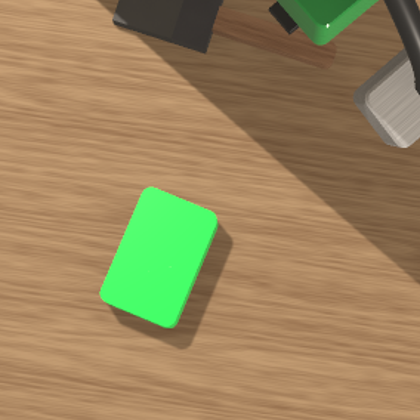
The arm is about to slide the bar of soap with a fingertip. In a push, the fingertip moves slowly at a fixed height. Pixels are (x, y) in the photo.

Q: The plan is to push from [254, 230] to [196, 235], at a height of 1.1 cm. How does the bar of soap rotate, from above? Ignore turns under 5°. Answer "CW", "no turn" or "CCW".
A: CCW
